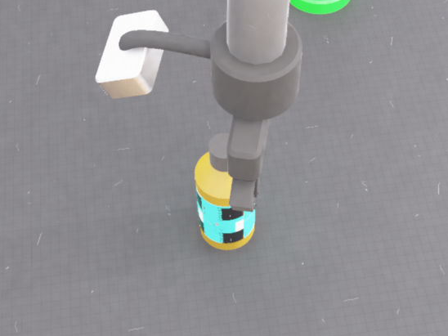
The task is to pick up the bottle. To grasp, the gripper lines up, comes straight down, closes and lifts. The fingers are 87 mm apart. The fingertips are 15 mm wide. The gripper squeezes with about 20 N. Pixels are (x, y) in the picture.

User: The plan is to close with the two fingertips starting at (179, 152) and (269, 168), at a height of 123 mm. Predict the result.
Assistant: It's held firmly, and lifts cleanly.
